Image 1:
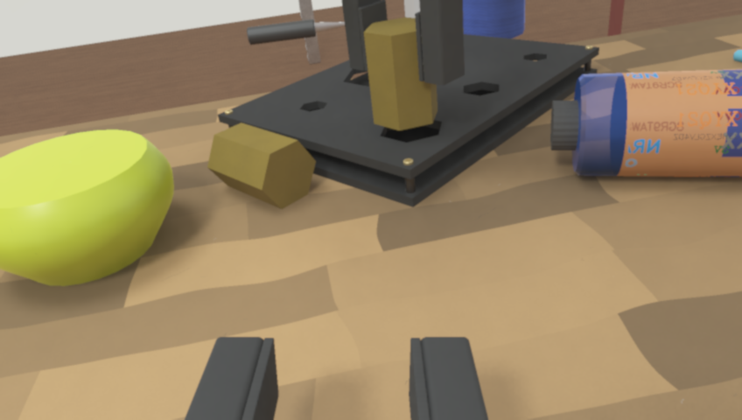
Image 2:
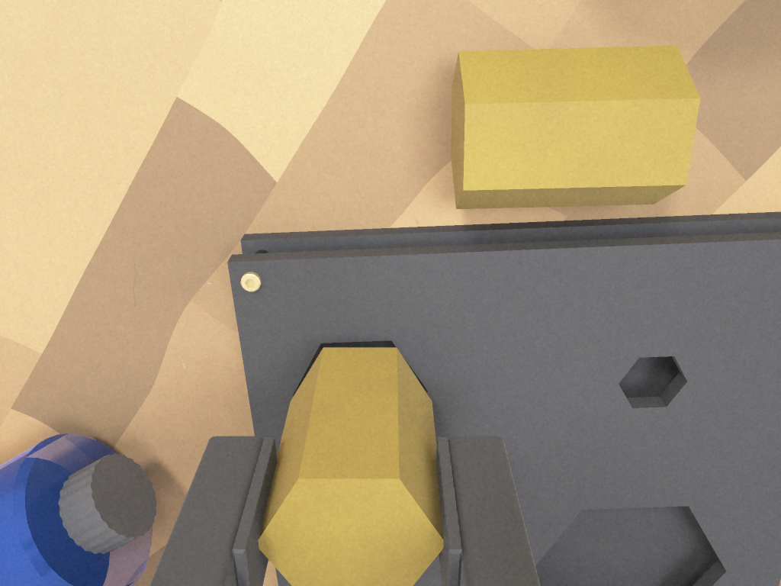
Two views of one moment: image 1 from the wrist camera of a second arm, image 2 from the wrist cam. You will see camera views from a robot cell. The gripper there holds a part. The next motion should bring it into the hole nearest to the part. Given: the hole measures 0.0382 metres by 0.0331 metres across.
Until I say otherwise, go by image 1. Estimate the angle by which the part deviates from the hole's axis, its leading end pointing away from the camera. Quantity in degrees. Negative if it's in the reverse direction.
0.0
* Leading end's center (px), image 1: (406, 116)
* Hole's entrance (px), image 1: (411, 128)
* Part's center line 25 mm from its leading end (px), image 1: (402, 73)
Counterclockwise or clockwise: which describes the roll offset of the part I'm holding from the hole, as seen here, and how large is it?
Clockwise, 2.5°.
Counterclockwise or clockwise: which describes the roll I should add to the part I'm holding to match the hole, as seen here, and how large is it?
Counterclockwise, 2.5°.
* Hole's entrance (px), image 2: (359, 393)
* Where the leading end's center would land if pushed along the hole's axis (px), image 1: (407, 130)
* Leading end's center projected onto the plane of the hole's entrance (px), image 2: (362, 385)
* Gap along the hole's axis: 0.0080 m
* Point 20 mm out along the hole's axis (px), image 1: (408, 95)
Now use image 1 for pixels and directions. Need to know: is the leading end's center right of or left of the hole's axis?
Left
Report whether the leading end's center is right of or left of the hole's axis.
Left
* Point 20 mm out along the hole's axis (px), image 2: (356, 437)
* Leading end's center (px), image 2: (361, 401)
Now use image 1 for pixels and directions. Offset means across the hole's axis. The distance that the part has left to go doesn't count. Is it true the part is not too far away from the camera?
Yes
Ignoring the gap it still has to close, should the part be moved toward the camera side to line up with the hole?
No
